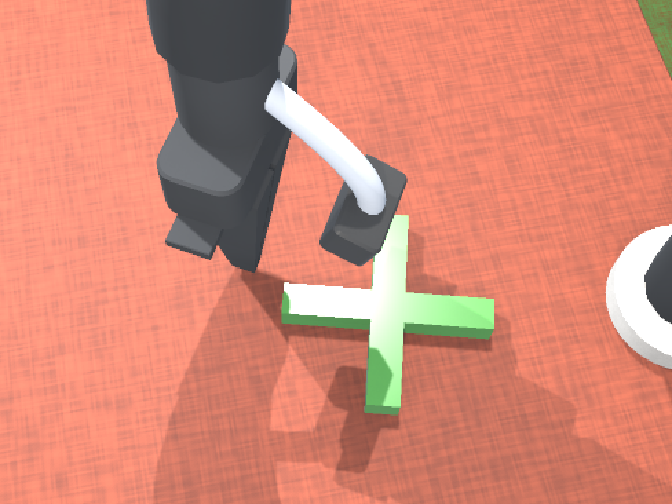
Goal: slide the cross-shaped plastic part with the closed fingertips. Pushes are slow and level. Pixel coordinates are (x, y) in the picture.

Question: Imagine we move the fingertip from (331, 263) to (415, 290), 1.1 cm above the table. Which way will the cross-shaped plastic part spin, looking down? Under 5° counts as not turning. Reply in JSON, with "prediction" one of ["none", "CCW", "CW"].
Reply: {"prediction": "CW"}
